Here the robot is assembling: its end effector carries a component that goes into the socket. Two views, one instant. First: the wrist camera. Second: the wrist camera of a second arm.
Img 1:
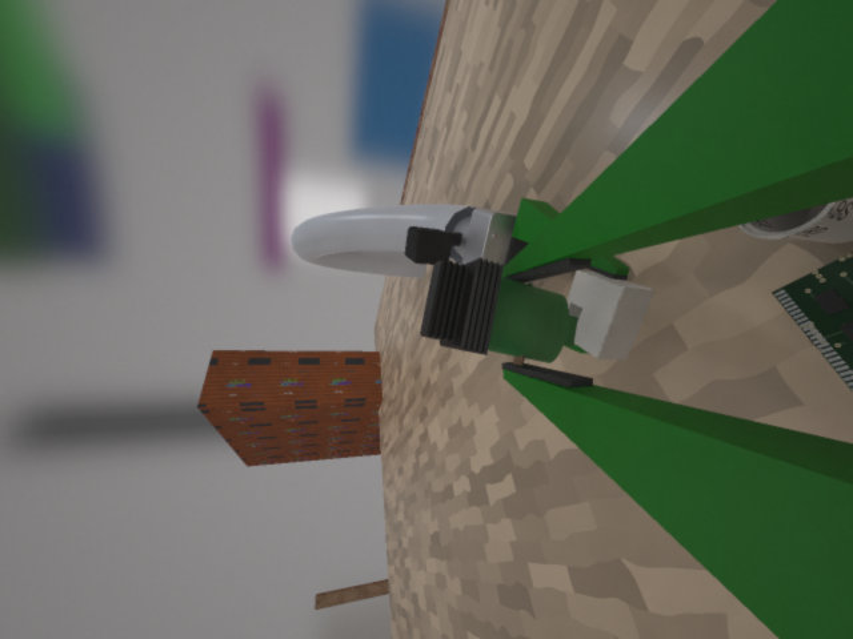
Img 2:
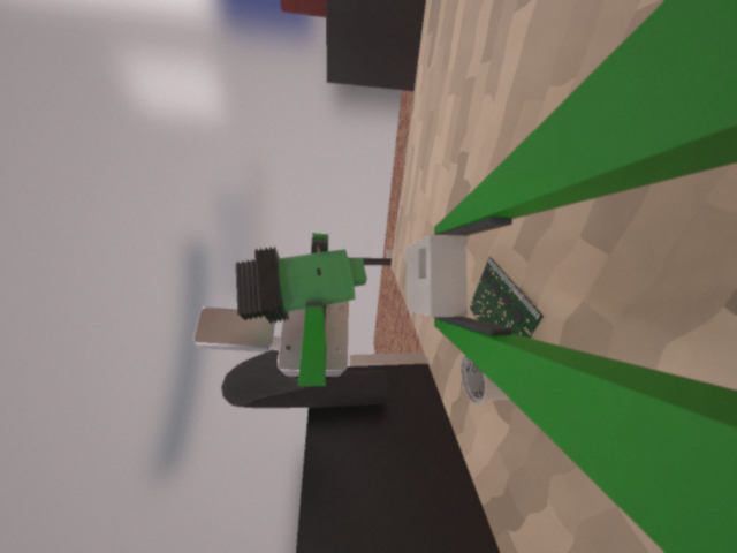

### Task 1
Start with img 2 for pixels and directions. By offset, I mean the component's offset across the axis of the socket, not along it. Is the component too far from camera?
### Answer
Yes
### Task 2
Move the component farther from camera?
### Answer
No
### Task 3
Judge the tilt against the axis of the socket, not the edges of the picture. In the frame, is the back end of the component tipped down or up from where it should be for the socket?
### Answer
down
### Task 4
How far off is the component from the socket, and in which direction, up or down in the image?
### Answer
4 mm down
